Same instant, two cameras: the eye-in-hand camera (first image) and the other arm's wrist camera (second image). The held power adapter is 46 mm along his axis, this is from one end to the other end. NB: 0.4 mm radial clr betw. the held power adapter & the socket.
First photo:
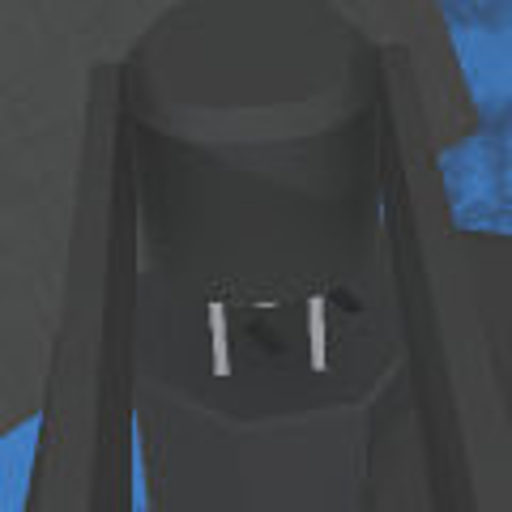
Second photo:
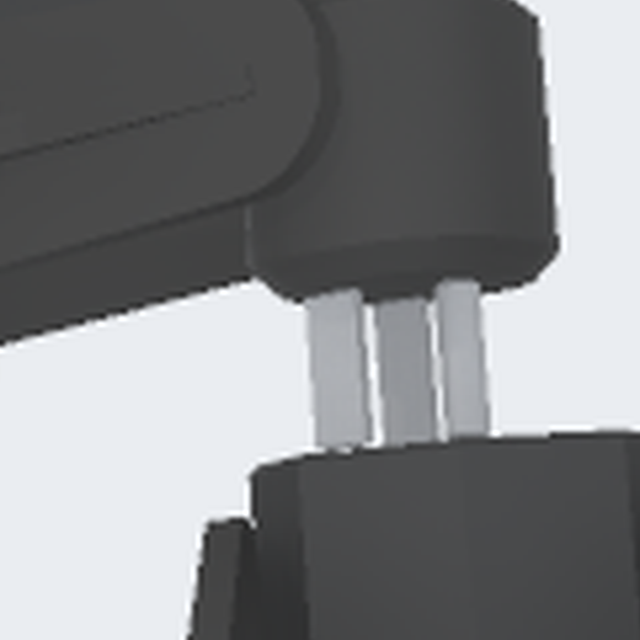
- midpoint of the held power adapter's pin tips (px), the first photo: [267, 328]
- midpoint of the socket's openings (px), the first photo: [281, 294]
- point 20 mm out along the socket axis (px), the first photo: [274, 182]
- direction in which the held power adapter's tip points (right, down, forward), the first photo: [0.09, 0.86, 0.50]
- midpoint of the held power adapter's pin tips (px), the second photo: [420, 443]
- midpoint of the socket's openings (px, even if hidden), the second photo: [471, 447]
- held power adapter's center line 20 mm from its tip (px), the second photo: [405, 253]
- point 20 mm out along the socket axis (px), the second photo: [455, 250]
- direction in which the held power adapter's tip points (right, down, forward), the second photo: [0.08, 0.99, -0.11]
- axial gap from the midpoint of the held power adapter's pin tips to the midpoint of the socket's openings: 1 mm
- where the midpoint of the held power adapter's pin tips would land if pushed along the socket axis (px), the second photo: [421, 453]
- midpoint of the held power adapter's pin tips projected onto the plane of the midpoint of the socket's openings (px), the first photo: [268, 334]
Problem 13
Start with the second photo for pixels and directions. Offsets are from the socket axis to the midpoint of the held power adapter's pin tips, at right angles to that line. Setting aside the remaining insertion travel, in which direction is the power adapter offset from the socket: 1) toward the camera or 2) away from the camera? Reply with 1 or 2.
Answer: 2
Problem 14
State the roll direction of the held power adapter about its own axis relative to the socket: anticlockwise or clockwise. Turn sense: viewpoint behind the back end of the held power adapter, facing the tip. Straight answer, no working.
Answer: clockwise
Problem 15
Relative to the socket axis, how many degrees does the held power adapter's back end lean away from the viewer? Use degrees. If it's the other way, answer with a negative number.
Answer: 0
